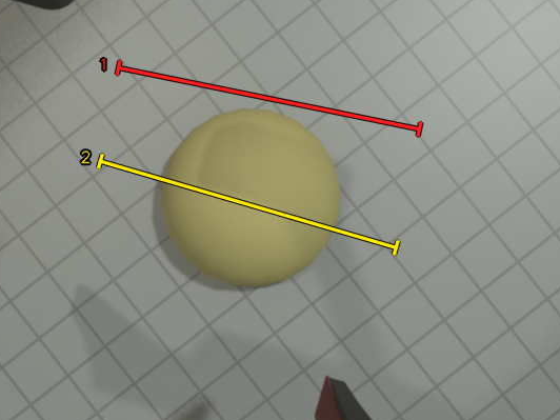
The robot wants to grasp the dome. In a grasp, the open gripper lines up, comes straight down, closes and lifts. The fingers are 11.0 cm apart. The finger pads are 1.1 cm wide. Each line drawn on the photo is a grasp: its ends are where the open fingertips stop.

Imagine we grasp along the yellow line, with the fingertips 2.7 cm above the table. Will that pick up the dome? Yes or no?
No
